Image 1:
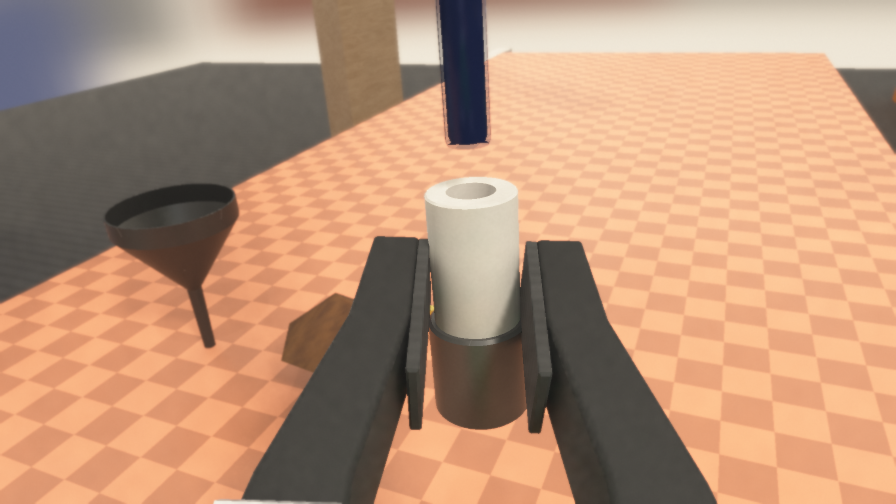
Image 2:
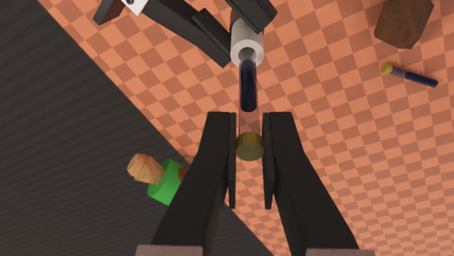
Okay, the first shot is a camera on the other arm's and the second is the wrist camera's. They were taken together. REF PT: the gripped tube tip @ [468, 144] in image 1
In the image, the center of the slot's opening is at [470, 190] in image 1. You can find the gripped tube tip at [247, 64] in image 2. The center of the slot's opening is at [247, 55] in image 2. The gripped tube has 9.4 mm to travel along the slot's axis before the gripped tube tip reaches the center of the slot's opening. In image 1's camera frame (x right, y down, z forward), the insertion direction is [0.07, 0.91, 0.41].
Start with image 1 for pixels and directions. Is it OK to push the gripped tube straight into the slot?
Yes. It's lined up and straight, so guide it straight in.
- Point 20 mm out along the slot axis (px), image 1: [465, 88]
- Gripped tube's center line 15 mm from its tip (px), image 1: [463, 63]
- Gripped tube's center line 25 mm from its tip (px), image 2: [248, 93]
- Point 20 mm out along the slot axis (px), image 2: [247, 75]
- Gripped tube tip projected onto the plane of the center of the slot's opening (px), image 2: [247, 55]
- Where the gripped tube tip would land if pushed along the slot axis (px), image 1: [470, 190]
